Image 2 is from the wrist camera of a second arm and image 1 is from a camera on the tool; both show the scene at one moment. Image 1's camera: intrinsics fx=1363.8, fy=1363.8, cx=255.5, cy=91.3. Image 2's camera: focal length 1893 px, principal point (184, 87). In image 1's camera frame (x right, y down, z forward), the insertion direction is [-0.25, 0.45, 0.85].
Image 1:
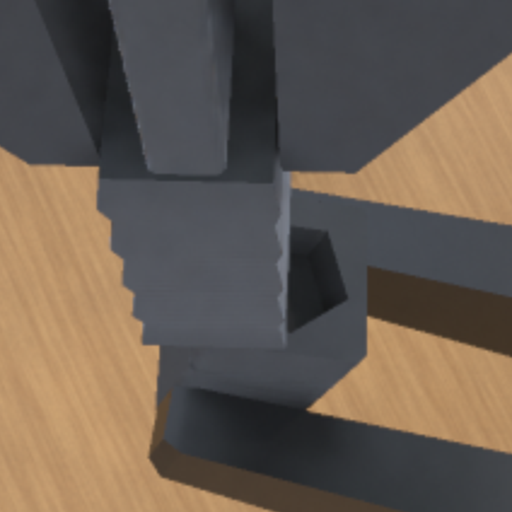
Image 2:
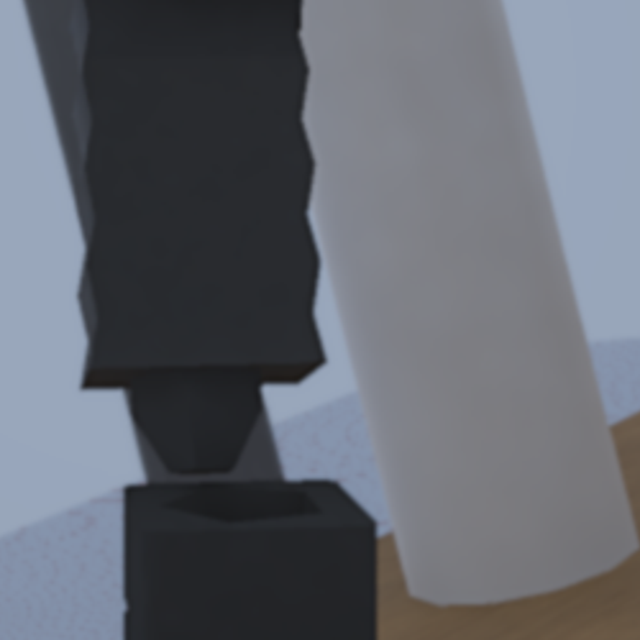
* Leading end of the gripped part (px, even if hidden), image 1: (222, 281)
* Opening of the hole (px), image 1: (291, 273)
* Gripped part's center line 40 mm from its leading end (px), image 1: (186, 29)
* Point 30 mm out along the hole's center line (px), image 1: (419, 115)
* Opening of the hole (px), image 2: (244, 503)
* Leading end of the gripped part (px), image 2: (203, 472)
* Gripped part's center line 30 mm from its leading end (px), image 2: (184, 25)
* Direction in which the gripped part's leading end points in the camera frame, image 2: [0.04, 0.96, -0.28]
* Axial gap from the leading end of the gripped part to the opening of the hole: 0.7 mm
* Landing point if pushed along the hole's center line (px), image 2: (203, 483)
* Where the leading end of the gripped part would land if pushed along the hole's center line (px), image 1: (220, 284)
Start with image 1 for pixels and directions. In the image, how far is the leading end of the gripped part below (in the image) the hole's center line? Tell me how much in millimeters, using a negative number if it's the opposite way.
1.5
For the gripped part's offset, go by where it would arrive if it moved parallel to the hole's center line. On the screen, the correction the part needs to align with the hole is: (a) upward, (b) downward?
(a) upward
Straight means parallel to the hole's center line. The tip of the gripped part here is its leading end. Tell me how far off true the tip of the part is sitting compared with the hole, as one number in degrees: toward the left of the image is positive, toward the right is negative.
-16°
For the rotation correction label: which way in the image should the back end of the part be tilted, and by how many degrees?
Right, 16°
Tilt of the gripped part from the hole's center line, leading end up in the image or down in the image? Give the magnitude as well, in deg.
0°
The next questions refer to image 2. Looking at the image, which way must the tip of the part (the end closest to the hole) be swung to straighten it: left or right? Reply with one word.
left
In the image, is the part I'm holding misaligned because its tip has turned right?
Yes
